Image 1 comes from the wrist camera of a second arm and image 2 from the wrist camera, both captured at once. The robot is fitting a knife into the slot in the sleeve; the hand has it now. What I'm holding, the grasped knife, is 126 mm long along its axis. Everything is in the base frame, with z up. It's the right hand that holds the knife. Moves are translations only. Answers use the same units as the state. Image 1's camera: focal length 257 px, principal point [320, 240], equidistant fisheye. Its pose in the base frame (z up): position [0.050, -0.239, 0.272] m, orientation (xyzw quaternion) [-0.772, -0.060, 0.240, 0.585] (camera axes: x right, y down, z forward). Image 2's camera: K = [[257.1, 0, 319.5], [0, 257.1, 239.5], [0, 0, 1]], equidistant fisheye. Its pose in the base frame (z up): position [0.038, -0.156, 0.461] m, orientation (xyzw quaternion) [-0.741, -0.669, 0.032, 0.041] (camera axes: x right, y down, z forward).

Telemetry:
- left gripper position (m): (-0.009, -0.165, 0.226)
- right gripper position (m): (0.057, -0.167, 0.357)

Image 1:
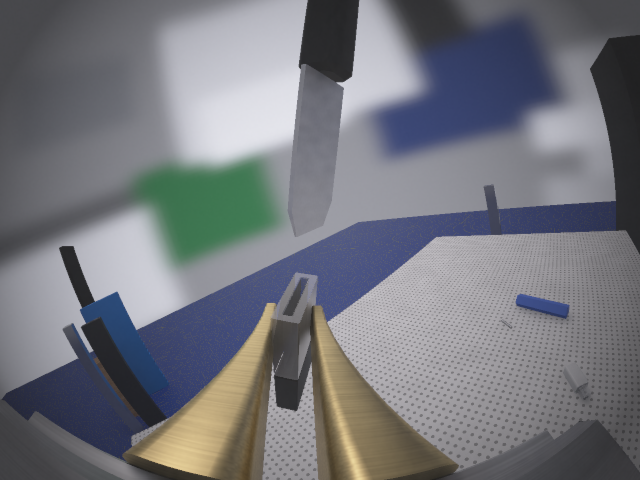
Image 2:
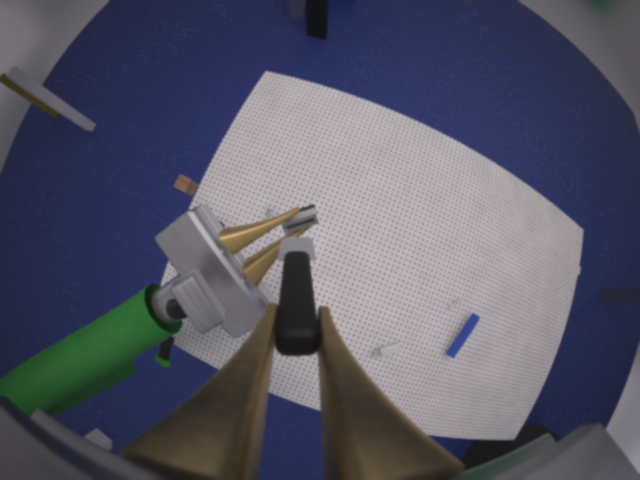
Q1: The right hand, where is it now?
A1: (0.057, -0.167, 0.357)

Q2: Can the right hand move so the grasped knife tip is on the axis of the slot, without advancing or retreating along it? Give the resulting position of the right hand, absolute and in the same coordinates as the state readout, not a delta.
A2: (0.053, -0.165, 0.359)

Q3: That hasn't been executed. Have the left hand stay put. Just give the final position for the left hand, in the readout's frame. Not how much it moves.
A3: (-0.009, -0.165, 0.226)
